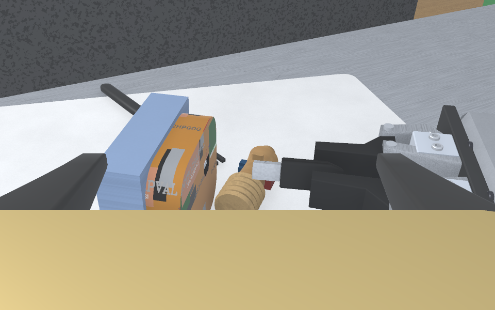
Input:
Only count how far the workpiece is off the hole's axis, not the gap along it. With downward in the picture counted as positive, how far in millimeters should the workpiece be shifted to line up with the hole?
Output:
+1.0 mm
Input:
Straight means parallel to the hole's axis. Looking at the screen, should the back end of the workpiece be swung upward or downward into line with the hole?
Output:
downward
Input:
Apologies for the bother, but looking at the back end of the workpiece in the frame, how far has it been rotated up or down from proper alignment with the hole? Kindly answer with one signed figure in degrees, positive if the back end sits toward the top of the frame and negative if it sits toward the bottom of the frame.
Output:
+2°
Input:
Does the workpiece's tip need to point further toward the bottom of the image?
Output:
No
